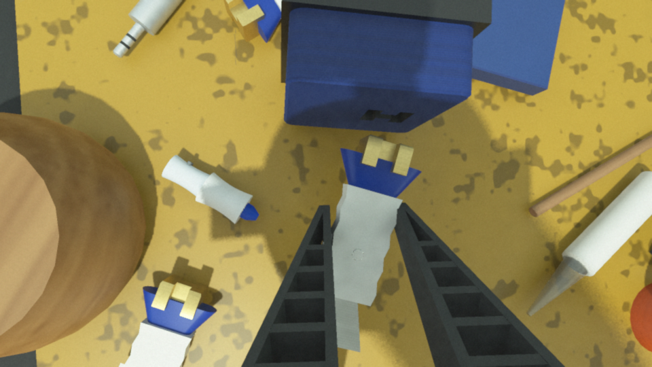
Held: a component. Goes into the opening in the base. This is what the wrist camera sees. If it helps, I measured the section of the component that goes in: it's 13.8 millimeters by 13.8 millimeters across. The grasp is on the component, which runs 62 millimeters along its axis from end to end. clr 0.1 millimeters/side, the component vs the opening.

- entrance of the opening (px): (385, 116)
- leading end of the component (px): (385, 142)
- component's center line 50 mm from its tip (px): (341, 300)
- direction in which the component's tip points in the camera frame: [0.27, -0.96, 0.01]
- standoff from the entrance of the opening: 0.84 cm
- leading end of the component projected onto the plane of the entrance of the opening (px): (387, 115)
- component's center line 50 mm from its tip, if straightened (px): (378, 308)
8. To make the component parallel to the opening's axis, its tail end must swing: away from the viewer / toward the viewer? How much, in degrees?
toward, 0.8°
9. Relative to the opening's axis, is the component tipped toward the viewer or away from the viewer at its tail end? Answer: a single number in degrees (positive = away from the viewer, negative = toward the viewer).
0.8
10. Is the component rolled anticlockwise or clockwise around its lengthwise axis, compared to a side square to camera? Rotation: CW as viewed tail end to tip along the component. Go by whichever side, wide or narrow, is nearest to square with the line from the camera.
clockwise
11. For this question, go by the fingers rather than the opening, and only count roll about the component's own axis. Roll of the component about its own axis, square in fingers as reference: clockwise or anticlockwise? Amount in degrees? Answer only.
clockwise, 6.9°
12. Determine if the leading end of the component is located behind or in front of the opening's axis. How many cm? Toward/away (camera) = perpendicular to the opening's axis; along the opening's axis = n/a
in front, 0.16 cm
